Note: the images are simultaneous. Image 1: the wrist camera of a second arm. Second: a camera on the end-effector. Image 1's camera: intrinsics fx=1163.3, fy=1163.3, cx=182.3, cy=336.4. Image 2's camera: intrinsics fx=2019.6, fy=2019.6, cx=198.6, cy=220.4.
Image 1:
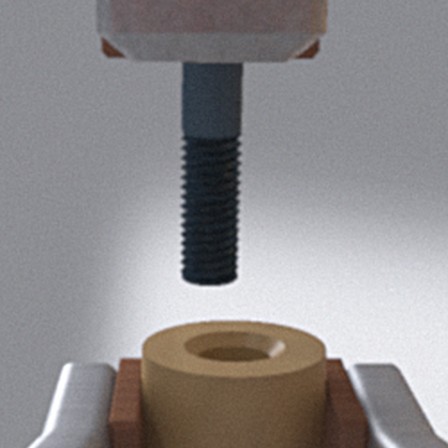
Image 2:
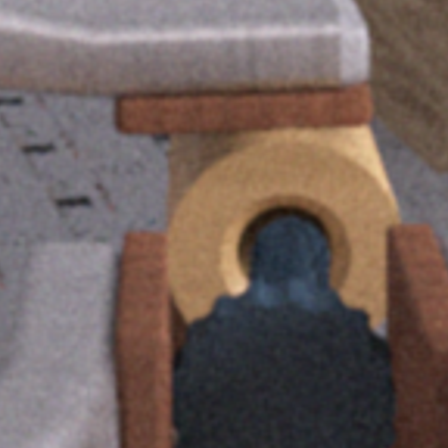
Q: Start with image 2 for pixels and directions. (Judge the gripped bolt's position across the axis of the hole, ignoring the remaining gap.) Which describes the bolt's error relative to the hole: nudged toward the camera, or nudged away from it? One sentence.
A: It's nudged toward the camera.
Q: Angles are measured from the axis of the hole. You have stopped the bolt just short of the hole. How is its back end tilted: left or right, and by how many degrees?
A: Left, 4°
